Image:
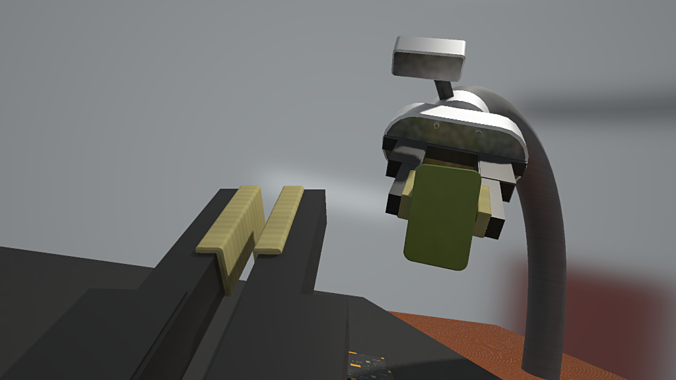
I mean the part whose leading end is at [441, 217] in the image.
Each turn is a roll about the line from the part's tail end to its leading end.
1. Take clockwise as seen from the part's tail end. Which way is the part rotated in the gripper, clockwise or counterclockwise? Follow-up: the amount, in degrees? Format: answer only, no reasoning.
Clockwise, 4°
